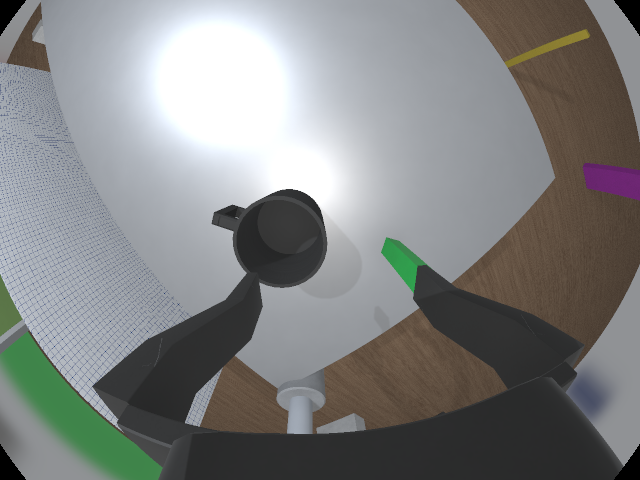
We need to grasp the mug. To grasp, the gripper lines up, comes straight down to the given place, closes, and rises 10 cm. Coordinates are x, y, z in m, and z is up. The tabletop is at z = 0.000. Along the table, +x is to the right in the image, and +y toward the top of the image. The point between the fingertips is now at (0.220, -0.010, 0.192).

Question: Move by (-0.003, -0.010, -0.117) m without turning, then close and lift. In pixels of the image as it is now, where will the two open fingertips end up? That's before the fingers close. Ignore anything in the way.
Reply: (284, 239) and (360, 236)

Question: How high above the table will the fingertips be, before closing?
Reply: 0.075 m

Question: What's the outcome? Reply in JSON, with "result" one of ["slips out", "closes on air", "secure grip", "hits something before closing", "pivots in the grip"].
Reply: {"result": "secure grip"}
